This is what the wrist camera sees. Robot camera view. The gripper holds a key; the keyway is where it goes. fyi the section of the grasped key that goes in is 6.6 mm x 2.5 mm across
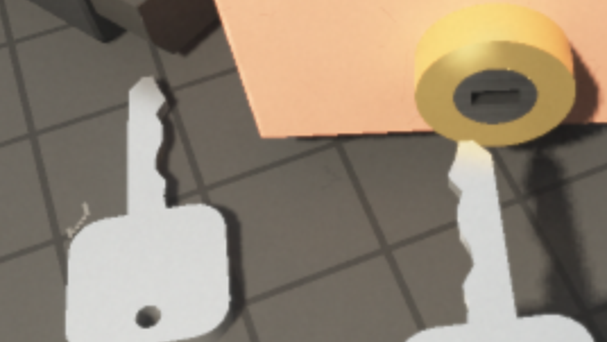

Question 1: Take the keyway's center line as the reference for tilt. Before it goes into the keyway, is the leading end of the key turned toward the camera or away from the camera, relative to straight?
away
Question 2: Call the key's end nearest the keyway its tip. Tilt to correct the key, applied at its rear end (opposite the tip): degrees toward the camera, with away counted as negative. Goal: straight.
-3°
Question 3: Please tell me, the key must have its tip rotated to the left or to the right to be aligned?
To the right.
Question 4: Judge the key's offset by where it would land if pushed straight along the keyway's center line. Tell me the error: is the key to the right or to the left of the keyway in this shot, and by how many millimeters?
To the left, 5 millimeters
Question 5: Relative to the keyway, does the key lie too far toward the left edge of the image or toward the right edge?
It lies too far toward the left edge.
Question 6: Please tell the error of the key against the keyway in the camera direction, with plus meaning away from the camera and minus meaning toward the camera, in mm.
+2 mm
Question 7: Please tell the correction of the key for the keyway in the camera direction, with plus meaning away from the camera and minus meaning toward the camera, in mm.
-2 mm
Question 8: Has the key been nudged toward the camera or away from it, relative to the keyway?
Away from it
